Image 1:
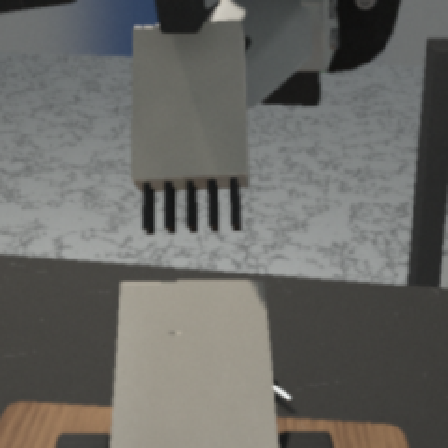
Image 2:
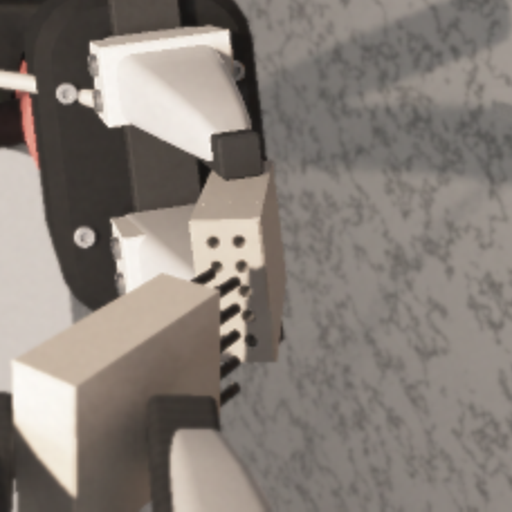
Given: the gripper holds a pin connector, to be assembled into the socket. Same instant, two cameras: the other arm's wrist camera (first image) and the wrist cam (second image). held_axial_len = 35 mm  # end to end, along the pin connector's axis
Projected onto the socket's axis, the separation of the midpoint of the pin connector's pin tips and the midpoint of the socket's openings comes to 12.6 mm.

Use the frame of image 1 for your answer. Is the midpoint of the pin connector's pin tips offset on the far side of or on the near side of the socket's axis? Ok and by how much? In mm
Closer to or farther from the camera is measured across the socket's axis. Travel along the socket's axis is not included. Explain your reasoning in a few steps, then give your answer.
Image 1: tip at (192, 229), socket at (192, 298)
Image 2: tip at (223, 330), socket at (232, 292)
Let g be the gap along the axis, d the offset away from image 1's camera, and s the offset to the right in image 1
s ≈ 0.1 mm
In image 1 it looks 10.6 mm out along the axis: 0.84 g - 0.54 d = 10.6
In image 2 it looks 0.1 mm across the axis (right is positive): 0.94 d + 0.34 s = 0.1
Solving: g = 12.7 mm, d = 0.1 mm
Answer: 0.1 mm to the far side

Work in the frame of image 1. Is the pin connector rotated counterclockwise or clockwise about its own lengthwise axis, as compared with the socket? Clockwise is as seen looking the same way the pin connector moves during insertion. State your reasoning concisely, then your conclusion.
Across its tip, its midline runs from (144, 231) to (240, 227)
Matched to the socket, that would run from (143, 230) to (240, 229)
So it's rolled about 8° clockwise
Answer: Clockwise

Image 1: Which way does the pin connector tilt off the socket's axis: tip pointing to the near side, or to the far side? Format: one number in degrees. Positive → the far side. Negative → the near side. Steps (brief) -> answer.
Tip at (192, 229)
30 mm back along its center line: (189, 58)
If it were straight, that would be at (190, 100)
The difference has a component of 52.1 px to the near side
At about 4.17 px/mm, that's 52.1 / 4.17 = 12.5 mm
Its back end leans asin(12.5 / 30) = 25° that way, so its tip points to the far side
Answer: 25

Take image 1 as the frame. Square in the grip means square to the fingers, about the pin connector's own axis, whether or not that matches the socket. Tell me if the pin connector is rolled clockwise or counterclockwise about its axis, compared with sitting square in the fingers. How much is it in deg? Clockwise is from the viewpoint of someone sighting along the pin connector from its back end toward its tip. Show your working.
Across its tip, its midline runs from (144, 231) to (240, 227)
Square in the fingers, that would run from (144, 232) to (240, 227)
So it's rolled about 1° counterclockwise
Answer: 1 deg counterclockwise

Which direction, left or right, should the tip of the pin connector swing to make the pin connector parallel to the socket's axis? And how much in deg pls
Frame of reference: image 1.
0 deg
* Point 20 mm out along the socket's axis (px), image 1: (191, 193)
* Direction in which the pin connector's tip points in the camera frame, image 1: [0.01, 0.93, -0.37]
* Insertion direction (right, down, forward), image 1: [0.00, 0.69, -0.73]
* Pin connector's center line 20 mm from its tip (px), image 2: (130, 398)
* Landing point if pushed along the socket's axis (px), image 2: (233, 292)
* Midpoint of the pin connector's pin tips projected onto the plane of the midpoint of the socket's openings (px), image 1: (192, 299)

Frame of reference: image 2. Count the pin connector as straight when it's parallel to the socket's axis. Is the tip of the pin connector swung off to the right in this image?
Yes.

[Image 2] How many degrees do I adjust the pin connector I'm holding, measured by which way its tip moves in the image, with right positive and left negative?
-23°

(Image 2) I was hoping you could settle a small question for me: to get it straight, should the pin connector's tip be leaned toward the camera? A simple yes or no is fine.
No
